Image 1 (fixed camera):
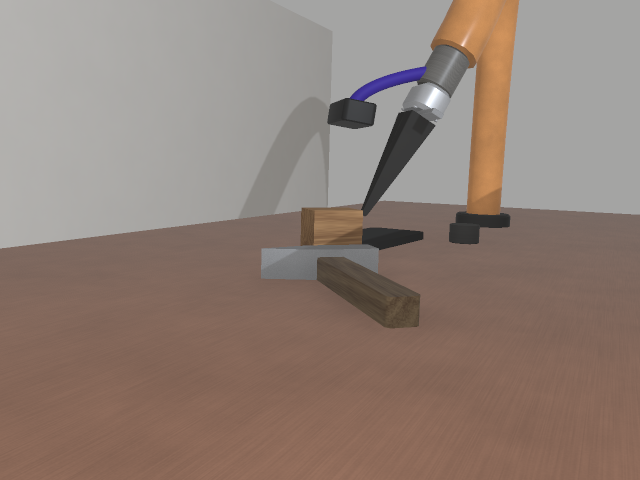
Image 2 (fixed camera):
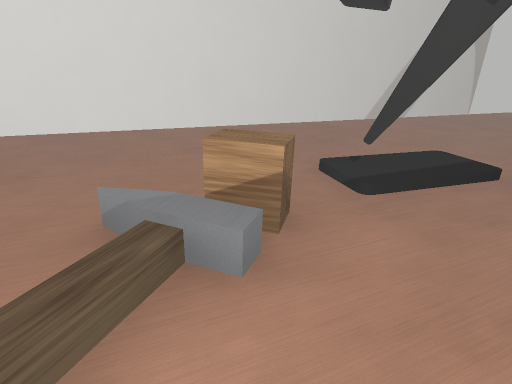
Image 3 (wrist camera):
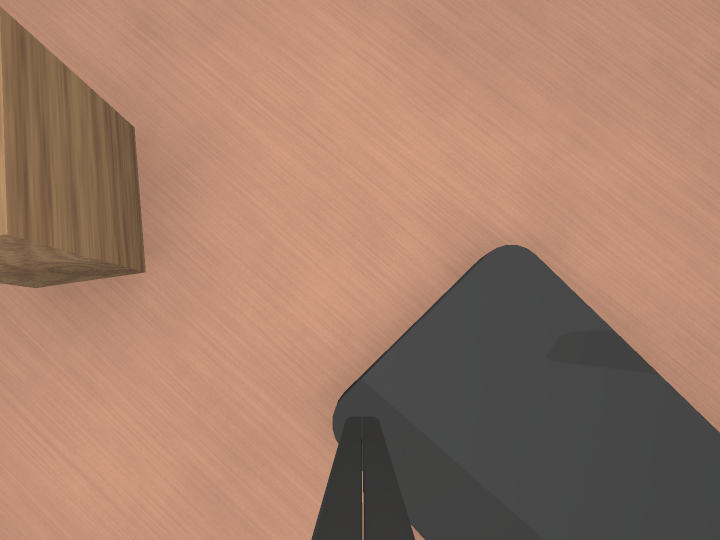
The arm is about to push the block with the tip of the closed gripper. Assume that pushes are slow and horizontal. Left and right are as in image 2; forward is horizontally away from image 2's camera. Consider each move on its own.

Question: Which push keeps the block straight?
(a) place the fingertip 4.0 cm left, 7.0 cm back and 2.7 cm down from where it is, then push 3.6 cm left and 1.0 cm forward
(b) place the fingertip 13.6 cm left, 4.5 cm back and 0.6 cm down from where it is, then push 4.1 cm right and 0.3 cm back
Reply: (a)

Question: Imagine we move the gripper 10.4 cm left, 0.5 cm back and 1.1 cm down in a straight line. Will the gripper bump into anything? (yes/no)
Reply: no

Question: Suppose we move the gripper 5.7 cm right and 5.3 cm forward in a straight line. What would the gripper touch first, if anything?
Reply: Nothing

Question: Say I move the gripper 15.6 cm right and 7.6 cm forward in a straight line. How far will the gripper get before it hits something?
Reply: All the way
